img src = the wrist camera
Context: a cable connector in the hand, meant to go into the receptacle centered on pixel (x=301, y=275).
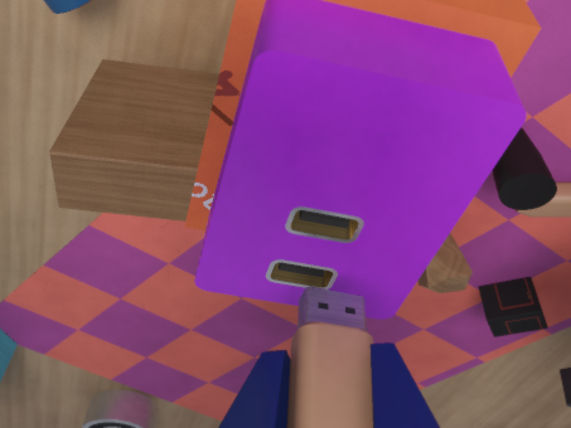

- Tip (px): (331, 298)
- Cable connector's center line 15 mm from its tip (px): (332, 391)
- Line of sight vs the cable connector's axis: 62.9°
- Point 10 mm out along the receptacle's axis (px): (299, 327)
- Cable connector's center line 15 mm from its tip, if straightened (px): (331, 391)
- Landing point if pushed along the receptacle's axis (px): (331, 264)

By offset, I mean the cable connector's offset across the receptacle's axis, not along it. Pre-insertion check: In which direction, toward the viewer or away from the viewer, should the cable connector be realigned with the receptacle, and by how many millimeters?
Away from the viewer, 4.2 mm

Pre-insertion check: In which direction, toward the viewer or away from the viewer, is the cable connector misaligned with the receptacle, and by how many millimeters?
Toward the viewer, 4.2 mm

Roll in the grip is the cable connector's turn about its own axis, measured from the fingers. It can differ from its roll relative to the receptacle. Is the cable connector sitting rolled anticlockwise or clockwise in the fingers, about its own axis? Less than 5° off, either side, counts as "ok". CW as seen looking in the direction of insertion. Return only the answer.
Clockwise
